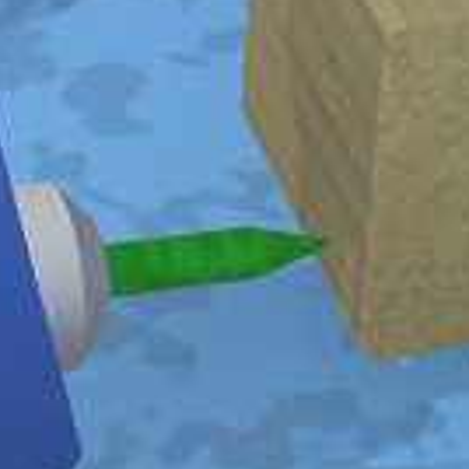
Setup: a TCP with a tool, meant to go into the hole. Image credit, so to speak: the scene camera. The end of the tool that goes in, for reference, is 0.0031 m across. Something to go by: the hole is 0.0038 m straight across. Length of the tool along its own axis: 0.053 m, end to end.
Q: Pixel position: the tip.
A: [328, 242]

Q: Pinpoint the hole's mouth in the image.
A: [334, 85]

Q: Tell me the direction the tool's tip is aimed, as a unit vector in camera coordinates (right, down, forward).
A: [0.95, -0.13, 0.29]

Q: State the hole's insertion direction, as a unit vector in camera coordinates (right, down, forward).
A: [0.95, -0.18, 0.26]

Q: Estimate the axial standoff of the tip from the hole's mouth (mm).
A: 2.1 mm

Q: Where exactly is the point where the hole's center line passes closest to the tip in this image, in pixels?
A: [300, 91]

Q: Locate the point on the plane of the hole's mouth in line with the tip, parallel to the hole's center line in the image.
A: [361, 237]

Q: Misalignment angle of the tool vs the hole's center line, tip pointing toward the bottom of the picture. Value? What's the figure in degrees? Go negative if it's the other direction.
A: 3

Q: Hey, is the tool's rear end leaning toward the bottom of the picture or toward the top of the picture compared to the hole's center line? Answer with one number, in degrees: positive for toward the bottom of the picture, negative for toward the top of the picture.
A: -3
